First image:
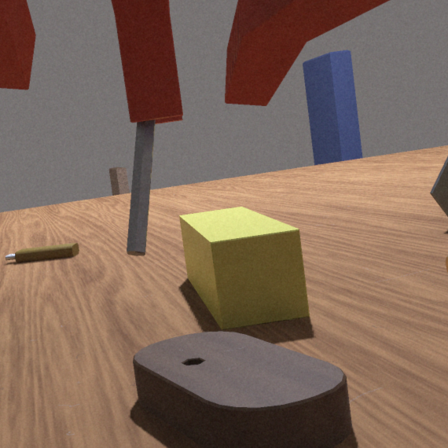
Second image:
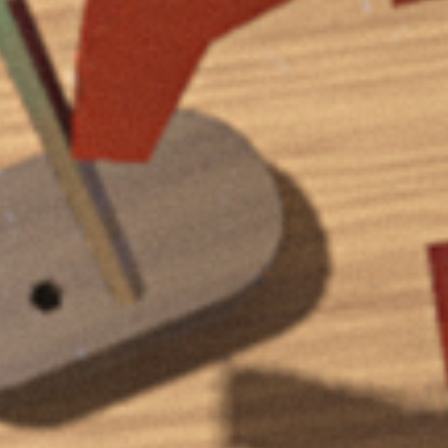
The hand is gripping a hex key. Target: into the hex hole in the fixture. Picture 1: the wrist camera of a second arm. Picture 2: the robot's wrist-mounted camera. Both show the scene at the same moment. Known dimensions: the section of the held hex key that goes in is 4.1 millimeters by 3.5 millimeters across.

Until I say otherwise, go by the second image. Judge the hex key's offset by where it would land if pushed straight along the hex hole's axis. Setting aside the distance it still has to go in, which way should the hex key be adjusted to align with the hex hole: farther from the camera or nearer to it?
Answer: Farther
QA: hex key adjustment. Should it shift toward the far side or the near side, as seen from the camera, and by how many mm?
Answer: Far side, 6 mm
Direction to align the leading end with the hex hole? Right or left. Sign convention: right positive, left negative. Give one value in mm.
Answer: -9
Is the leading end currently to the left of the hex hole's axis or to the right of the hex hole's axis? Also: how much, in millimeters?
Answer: 9 mm right
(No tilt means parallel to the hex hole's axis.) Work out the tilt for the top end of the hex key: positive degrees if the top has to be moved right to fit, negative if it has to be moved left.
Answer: +22°
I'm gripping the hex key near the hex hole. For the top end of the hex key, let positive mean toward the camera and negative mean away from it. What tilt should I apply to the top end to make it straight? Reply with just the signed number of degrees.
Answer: 7
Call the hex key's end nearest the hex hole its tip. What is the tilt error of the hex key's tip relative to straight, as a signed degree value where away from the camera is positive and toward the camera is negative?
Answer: -7°
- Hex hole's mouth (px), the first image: [193, 361]
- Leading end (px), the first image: [135, 254]
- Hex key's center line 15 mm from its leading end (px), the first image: [141, 180]
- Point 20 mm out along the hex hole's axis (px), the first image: [180, 266]
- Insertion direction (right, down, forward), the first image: [0.14, 0.99, 0.09]
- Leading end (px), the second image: [128, 292]
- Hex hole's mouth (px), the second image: [47, 296]
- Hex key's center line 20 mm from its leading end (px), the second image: [79, 180]
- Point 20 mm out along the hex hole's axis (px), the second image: [58, 233]
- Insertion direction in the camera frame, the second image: [0.00, 0.29, 0.96]
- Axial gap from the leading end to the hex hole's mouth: 25 mm
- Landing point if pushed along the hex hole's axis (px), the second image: [104, 362]
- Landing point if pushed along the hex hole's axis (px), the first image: [153, 378]
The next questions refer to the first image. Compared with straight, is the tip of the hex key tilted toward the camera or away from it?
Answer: The tip is tilted 20° toward the camera.
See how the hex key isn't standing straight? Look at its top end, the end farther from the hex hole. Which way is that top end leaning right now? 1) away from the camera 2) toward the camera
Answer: 1
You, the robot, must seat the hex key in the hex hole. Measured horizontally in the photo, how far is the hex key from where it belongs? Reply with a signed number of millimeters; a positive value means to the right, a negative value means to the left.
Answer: -8 mm
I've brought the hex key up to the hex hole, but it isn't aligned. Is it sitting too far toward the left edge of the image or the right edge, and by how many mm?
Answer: The left edge, 8 mm
